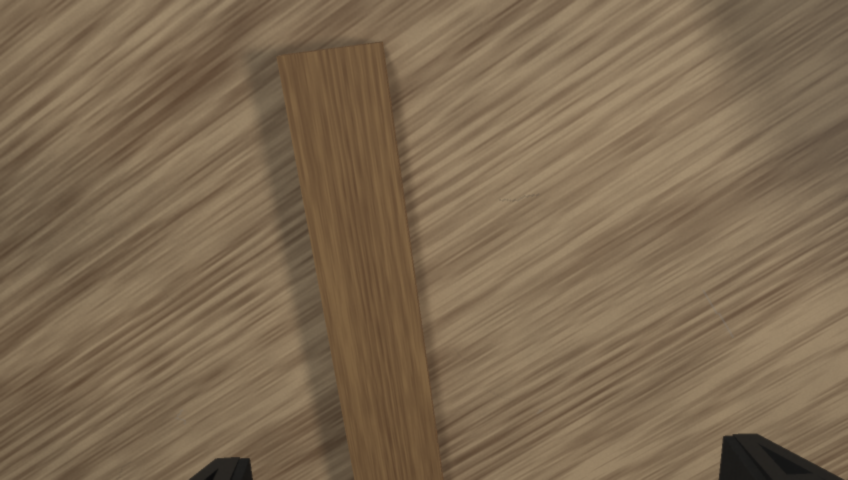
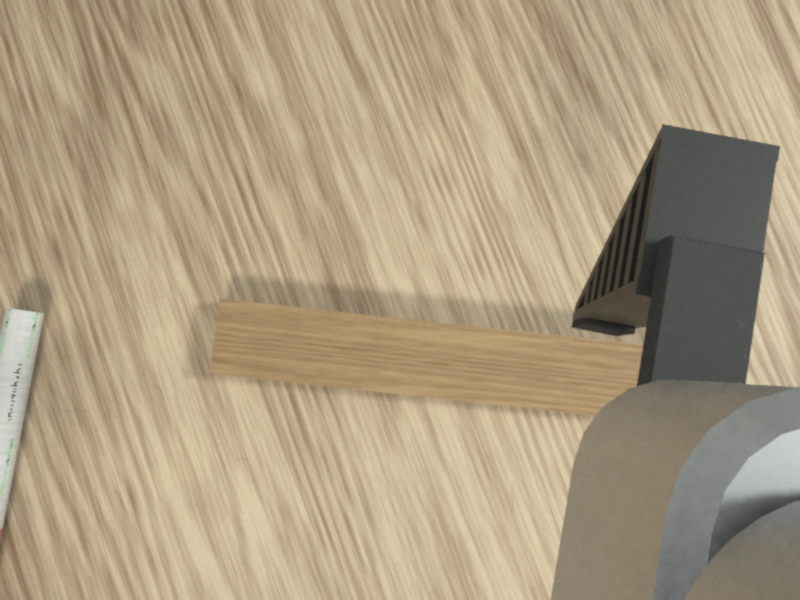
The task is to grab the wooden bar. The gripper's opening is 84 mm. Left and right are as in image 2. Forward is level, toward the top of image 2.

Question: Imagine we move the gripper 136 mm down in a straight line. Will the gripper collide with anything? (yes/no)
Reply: yes
